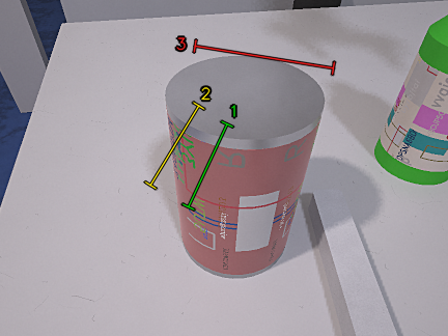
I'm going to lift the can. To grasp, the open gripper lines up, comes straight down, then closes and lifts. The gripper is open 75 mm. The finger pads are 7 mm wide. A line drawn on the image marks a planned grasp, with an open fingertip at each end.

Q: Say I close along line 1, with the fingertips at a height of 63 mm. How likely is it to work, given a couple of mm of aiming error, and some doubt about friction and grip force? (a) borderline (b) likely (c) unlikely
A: b
